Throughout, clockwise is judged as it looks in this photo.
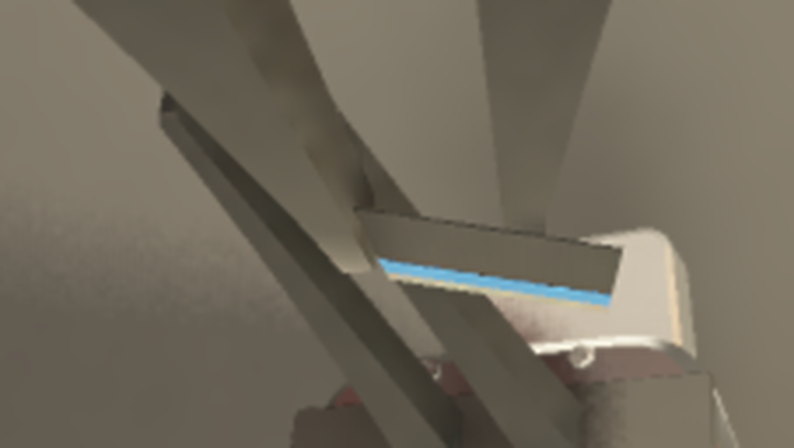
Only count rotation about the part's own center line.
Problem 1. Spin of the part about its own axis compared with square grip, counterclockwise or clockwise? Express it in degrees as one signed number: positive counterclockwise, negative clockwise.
-11.1

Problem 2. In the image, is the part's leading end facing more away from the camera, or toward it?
away
